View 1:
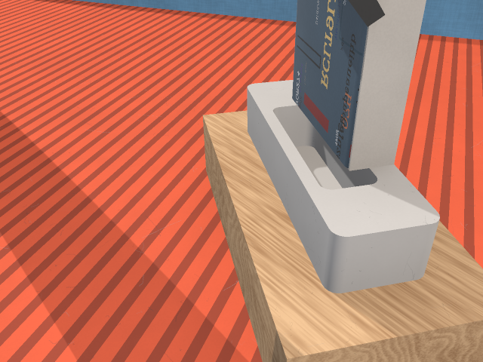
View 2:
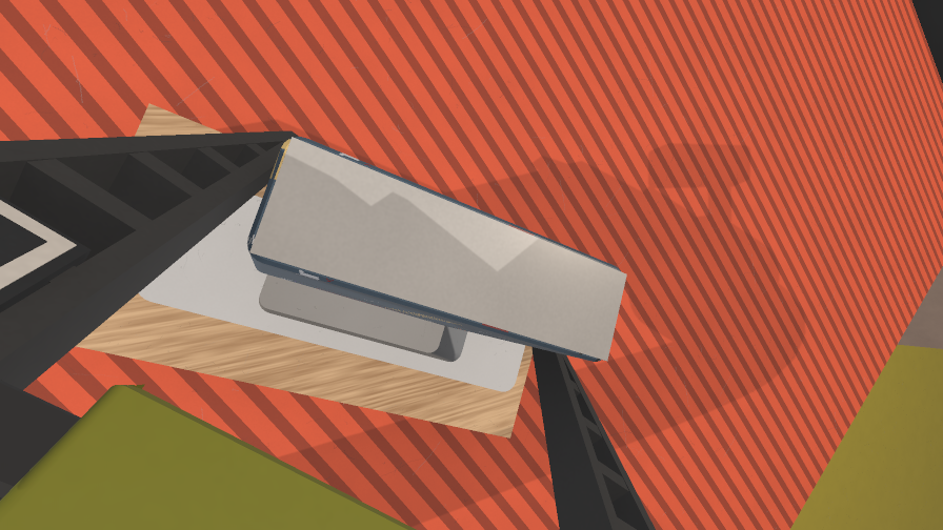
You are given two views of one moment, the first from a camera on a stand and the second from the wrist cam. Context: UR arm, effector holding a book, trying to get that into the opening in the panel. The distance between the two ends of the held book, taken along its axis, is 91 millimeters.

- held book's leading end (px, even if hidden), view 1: (336, 126)
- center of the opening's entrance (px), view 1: (318, 140)
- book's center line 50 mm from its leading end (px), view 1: (348, 23)
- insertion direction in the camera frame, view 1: [0.01, 0.83, 0.56]
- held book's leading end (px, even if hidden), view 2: (370, 272)
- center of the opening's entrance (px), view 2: (376, 306)
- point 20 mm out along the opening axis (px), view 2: (389, 309)
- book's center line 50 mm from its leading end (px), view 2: (409, 269)
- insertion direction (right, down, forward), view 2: [-0.42, 0.03, 0.91]
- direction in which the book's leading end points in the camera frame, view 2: [-0.42, 0.03, 0.91]
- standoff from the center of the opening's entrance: 2.5 mm
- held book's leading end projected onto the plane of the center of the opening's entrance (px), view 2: (368, 272)
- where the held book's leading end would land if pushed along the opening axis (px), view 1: (336, 131)
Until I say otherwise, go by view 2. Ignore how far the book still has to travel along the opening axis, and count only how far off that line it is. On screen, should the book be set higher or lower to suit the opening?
lower
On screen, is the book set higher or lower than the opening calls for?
higher
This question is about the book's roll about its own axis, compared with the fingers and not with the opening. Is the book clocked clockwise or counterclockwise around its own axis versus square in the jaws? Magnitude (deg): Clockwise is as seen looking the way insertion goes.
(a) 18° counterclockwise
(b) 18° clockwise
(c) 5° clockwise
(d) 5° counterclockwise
a
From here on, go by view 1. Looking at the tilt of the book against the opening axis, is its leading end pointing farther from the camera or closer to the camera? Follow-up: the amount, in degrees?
0°
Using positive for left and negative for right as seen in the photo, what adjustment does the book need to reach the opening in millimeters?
+7.8 mm
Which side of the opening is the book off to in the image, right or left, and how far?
Right, 7.8 mm
